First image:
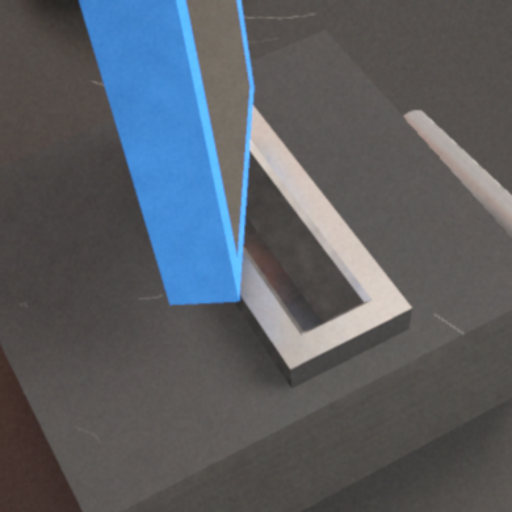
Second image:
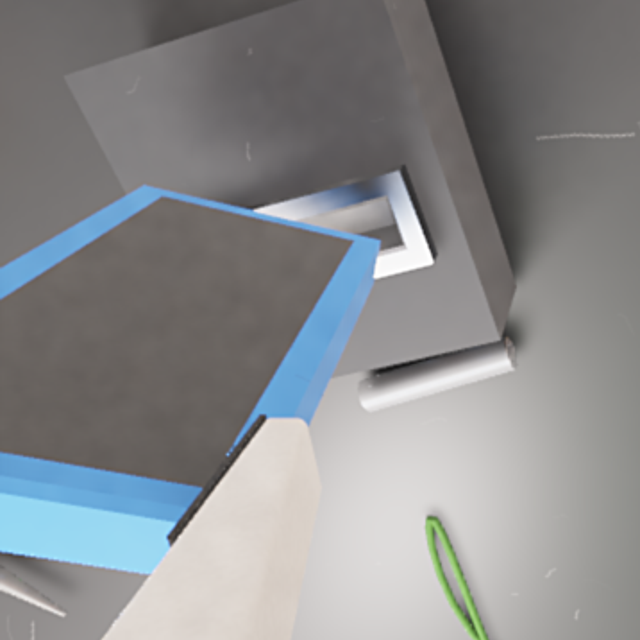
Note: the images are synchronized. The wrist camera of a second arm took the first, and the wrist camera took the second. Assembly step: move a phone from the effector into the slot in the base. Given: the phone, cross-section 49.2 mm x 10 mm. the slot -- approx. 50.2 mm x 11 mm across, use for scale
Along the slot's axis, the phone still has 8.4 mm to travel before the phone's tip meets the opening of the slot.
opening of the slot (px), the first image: (257, 208)
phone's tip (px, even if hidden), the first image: (217, 192)
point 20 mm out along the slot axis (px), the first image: (248, 118)
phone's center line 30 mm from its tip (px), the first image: (181, 19)
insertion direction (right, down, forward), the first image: [0.05, 0.49, 0.87]
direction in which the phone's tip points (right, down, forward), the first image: [0.11, 0.58, 0.81]
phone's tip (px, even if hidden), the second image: (264, 234)
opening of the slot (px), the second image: (293, 250)
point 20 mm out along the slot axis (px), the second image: (259, 282)
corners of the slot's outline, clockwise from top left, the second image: (187, 253), (385, 200), (402, 246), (209, 296)
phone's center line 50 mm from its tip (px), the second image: (180, 323)
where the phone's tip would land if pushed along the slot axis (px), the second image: (279, 222)
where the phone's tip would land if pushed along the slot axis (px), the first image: (222, 226)

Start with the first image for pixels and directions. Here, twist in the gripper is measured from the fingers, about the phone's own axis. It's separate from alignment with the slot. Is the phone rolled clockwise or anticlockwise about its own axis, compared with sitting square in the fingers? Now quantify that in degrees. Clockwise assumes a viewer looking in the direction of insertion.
clockwise, 17.3 deg

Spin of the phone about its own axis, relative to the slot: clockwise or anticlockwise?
clockwise

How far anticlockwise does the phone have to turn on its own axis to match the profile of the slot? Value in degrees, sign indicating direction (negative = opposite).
30.3

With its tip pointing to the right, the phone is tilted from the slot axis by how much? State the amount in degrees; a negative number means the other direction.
2.6

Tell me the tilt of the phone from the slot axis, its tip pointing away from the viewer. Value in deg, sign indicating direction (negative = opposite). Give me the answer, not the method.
-6.6

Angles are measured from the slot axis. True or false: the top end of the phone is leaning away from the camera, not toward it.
True

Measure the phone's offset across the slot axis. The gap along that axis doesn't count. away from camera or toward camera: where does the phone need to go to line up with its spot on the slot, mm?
away from camera, 3 mm

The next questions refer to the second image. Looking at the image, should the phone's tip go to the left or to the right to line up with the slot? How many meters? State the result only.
right, 0.002 m

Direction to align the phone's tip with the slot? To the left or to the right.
right
